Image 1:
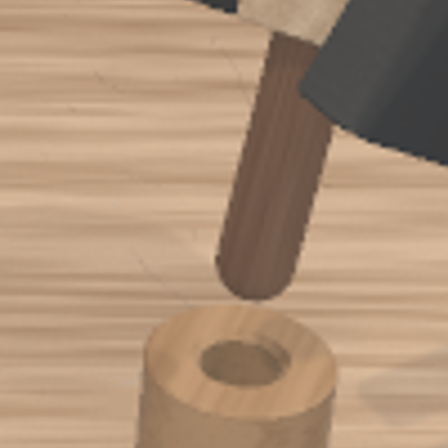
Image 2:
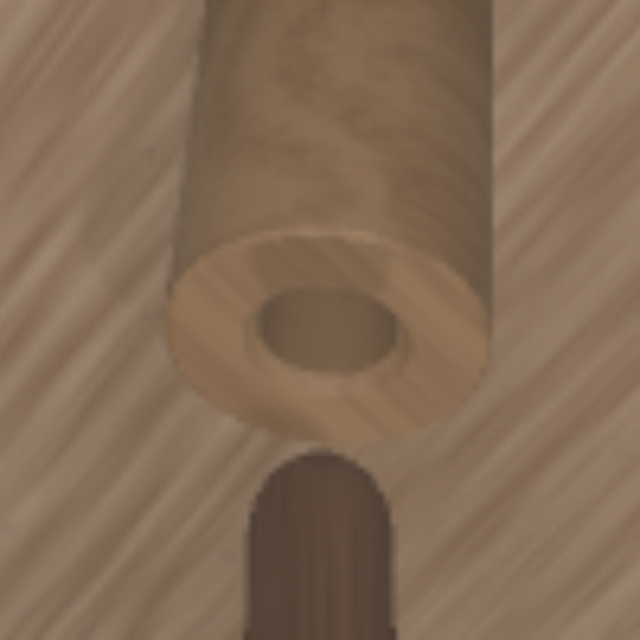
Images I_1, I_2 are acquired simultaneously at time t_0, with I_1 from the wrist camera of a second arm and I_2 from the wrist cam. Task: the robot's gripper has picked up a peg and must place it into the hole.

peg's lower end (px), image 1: (247, 293)
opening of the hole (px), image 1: (240, 357)
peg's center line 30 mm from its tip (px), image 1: (310, 54)
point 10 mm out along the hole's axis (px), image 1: (249, 281)
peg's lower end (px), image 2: (320, 471)
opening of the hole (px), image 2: (326, 343)
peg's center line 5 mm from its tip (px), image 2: (320, 544)
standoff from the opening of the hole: 9 mm
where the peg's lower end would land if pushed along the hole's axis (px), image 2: (328, 344)
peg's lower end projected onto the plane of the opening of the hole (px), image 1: (240, 358)
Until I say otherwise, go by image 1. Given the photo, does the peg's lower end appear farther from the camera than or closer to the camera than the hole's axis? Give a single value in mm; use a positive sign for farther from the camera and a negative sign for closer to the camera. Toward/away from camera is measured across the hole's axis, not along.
0
